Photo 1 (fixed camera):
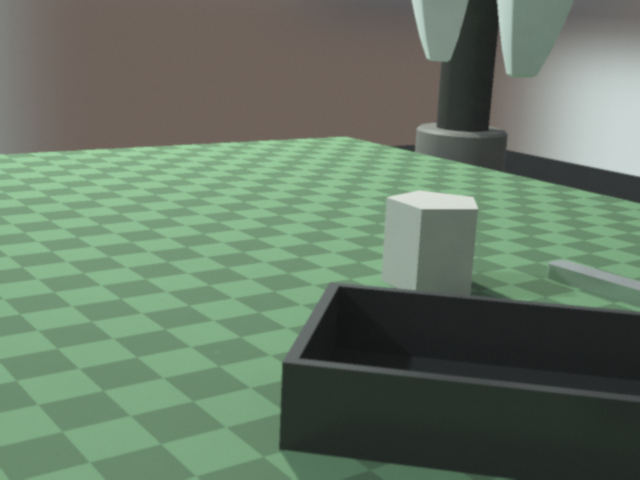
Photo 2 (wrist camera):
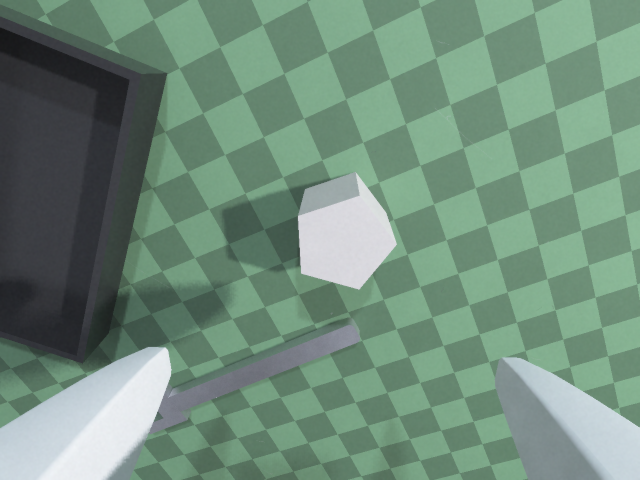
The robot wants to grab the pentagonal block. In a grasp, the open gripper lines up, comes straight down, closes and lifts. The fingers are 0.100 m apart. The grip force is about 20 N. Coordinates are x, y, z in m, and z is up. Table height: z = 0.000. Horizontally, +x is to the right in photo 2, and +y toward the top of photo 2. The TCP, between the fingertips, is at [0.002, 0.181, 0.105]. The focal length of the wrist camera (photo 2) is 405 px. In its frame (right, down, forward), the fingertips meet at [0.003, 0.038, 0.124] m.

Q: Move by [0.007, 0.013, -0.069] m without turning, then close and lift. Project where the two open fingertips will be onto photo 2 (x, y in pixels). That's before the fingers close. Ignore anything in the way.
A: [239, 235] and [462, 240]

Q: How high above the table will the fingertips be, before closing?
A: 0.036 m

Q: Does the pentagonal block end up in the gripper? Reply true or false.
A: true

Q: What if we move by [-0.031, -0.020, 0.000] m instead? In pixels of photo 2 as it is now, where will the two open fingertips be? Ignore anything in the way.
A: [85, 406] and [388, 417]

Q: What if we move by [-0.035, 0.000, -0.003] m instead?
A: [63, 351] and [377, 360]

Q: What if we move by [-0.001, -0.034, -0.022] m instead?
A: [201, 392] and [459, 400]

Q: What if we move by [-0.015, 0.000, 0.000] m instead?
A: [120, 358] and [445, 368]
